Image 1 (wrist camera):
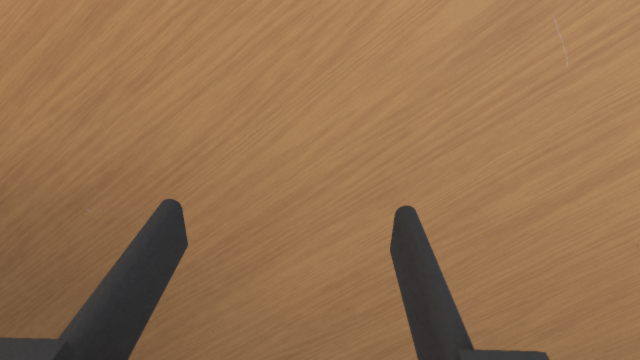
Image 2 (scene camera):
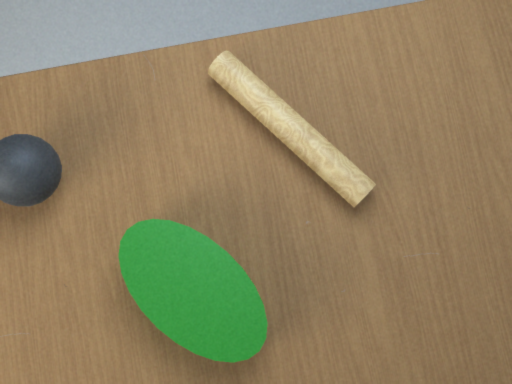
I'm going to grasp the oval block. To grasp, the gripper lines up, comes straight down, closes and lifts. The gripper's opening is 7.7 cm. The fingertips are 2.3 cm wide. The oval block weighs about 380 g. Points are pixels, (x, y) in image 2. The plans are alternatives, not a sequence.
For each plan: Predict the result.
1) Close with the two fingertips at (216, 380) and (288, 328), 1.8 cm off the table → It slips out as the fingers close.
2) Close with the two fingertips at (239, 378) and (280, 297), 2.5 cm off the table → It slips out as the fingers close.
